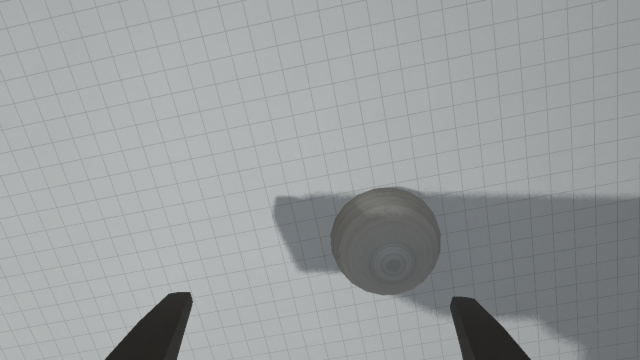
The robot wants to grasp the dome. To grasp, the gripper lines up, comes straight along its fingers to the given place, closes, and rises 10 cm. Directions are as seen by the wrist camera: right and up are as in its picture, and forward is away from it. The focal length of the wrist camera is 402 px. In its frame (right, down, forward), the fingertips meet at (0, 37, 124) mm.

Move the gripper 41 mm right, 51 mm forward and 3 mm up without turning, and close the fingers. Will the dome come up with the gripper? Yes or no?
Yes
